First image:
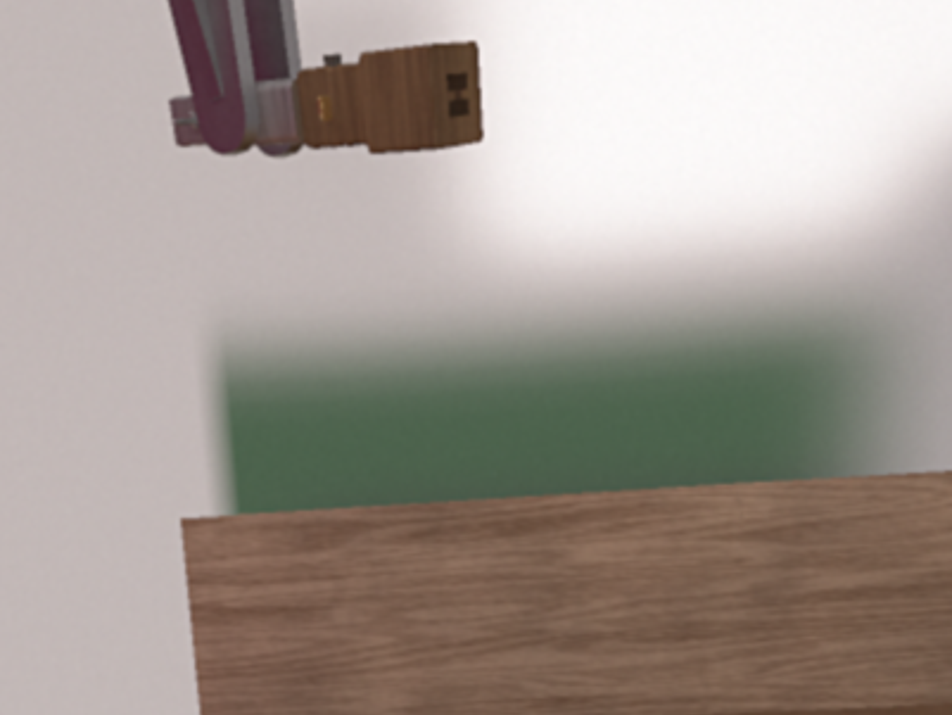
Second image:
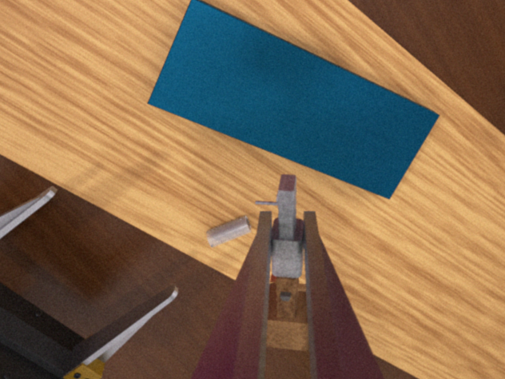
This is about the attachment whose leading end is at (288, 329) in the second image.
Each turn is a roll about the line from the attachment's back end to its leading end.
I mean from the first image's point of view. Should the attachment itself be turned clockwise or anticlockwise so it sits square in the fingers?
clockwise
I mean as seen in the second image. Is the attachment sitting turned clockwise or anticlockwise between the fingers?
clockwise
